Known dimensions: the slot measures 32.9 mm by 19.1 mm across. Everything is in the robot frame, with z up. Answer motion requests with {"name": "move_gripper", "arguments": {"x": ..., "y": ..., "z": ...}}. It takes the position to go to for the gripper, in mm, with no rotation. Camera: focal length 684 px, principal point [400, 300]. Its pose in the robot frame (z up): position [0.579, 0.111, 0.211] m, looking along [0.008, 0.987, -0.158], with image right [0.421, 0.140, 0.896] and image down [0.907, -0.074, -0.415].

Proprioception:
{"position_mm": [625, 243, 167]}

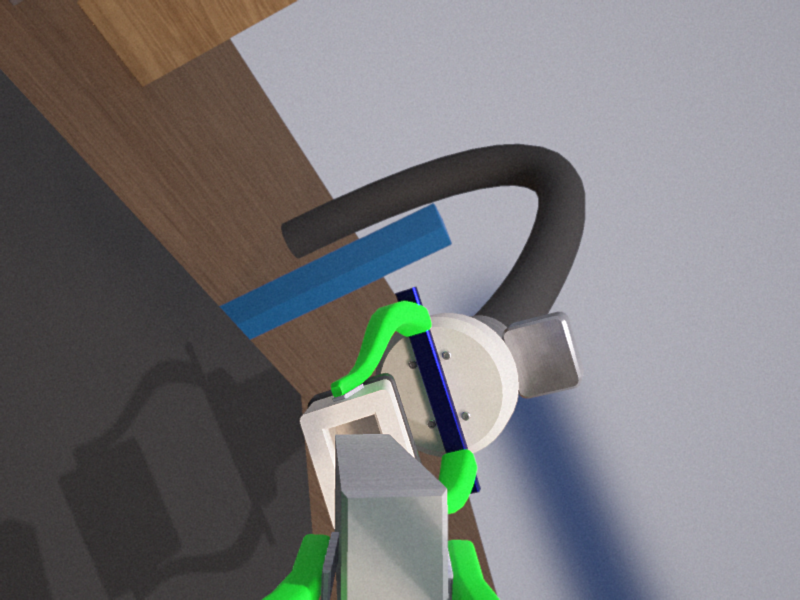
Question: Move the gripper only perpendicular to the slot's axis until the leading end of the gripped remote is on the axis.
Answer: {"name": "move_gripper", "arguments": {"x": 626, "y": 243, "z": 165}}
